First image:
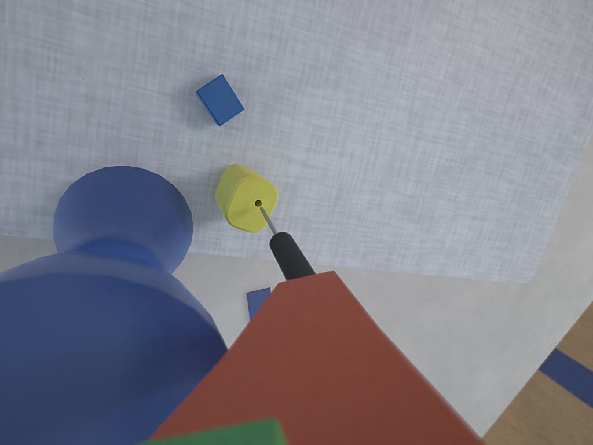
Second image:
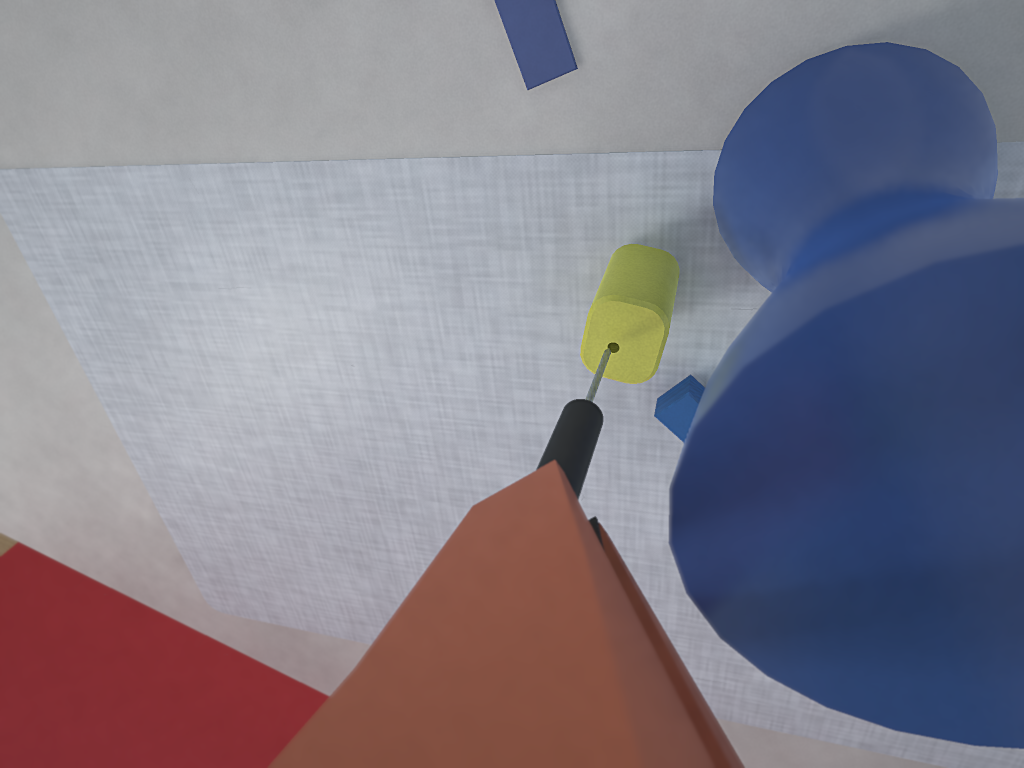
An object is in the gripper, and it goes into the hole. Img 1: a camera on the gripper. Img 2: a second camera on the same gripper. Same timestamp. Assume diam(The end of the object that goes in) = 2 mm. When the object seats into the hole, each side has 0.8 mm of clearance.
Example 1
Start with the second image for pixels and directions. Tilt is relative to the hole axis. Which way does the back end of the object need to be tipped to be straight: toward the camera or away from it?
The back end needs to be tipped away from the camera.
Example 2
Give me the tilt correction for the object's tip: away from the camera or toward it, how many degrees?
Toward the camera, 6.1°
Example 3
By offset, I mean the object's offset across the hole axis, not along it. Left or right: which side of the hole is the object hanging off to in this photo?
left
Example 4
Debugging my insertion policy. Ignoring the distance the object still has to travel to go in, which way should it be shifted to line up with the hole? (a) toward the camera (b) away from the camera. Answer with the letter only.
b
